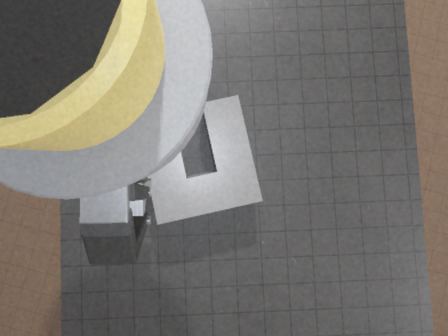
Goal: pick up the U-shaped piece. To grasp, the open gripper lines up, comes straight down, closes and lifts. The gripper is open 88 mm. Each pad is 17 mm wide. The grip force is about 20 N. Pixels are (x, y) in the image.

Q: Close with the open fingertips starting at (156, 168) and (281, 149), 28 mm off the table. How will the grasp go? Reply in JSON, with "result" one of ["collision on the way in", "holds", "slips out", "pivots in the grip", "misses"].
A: {"result": "collision on the way in"}
